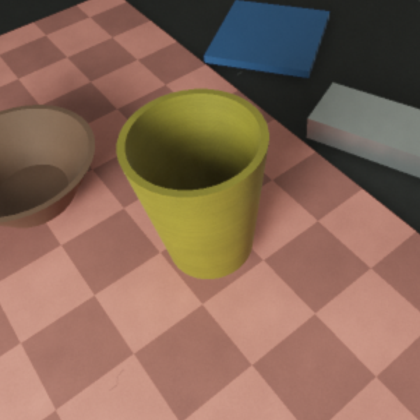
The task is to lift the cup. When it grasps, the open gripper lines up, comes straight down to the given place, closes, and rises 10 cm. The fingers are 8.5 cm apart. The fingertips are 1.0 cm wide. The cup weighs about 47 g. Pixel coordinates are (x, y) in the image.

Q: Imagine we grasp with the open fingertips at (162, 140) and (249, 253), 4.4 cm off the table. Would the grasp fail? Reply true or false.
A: false
